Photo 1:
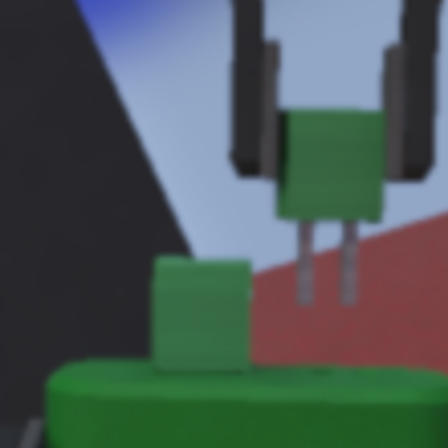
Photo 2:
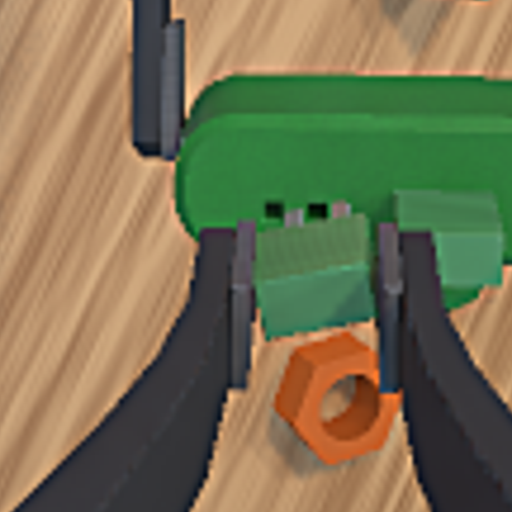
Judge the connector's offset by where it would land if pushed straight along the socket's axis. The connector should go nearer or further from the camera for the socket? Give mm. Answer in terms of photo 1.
Further, 4 mm.

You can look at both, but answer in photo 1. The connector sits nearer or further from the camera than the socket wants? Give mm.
Nearer, 4 mm.

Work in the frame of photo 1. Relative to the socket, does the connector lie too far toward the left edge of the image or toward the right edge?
It lies too far toward the left edge.

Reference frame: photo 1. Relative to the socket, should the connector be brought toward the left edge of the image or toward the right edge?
It should be brought toward the right edge.
